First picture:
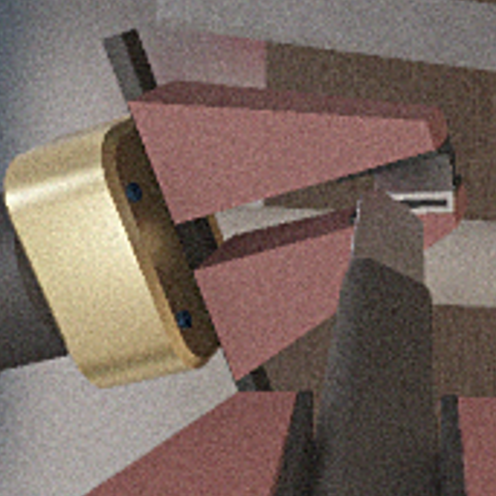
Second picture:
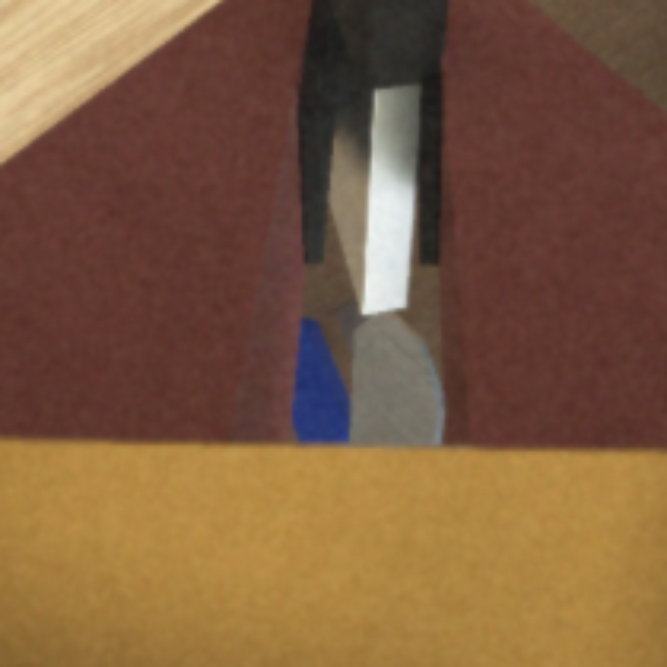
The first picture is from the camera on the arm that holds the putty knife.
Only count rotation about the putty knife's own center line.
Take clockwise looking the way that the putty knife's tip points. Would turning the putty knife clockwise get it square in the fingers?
No

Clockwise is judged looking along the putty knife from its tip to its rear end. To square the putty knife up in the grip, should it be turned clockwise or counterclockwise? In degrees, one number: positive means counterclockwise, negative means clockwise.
-26

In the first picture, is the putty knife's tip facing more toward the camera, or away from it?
Away
